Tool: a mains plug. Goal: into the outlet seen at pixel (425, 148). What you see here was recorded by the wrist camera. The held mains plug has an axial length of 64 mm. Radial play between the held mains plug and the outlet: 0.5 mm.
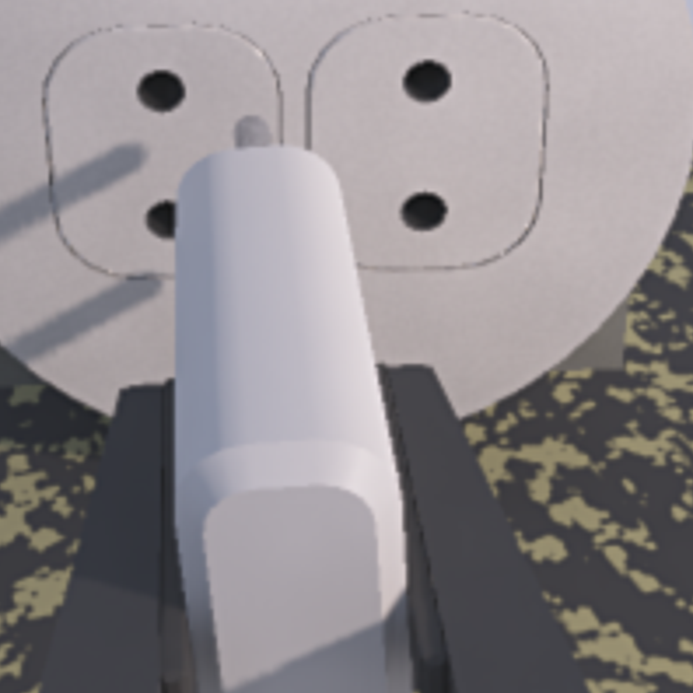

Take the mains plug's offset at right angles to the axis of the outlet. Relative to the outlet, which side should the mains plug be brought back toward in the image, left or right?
Right
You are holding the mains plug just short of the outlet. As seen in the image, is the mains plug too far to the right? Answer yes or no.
No
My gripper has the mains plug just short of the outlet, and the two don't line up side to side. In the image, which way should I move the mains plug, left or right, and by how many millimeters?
Right, 21.5 mm
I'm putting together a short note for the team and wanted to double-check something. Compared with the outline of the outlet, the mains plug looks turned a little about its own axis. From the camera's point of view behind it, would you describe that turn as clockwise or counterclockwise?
Counterclockwise
